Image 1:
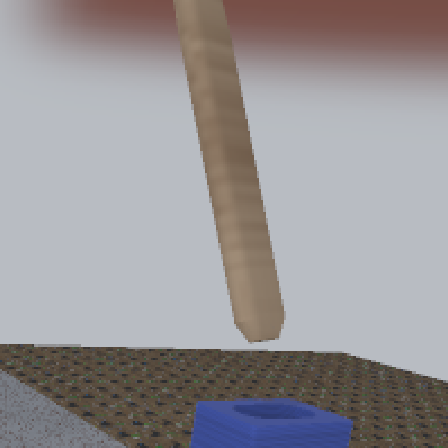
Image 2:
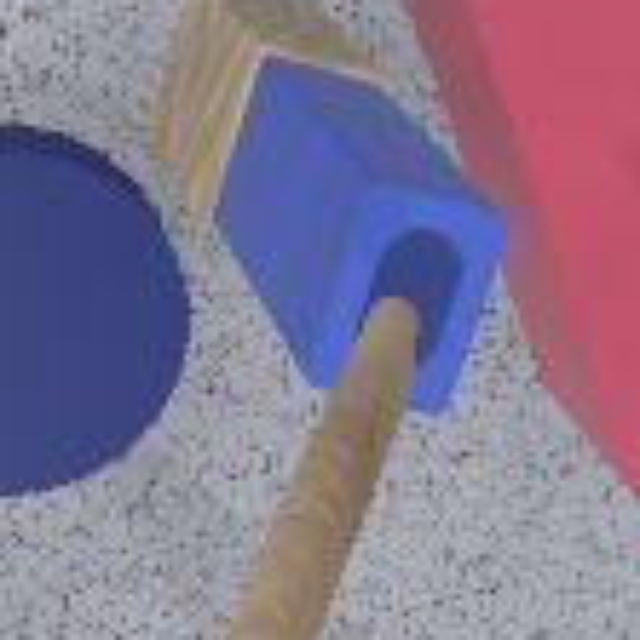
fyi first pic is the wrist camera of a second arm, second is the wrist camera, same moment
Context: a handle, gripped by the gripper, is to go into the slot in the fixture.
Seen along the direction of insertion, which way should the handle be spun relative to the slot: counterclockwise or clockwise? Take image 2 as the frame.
It should be spun clockwise.

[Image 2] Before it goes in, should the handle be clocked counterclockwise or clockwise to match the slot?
clockwise

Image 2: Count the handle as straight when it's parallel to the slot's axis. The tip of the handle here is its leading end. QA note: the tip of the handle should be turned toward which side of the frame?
Left

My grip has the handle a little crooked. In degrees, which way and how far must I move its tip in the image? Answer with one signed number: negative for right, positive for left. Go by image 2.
22.5°

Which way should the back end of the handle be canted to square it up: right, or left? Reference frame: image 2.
It should be canted right.

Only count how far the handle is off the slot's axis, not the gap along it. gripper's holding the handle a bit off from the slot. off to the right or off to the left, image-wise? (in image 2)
to the left

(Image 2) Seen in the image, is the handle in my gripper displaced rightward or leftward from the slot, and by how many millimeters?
Leftward, 5 mm

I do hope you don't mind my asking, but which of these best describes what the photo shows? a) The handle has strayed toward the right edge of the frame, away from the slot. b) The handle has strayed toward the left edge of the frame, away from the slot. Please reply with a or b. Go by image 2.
b

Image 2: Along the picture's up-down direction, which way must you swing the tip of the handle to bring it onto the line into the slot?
Downward

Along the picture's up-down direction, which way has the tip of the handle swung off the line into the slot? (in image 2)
Upward
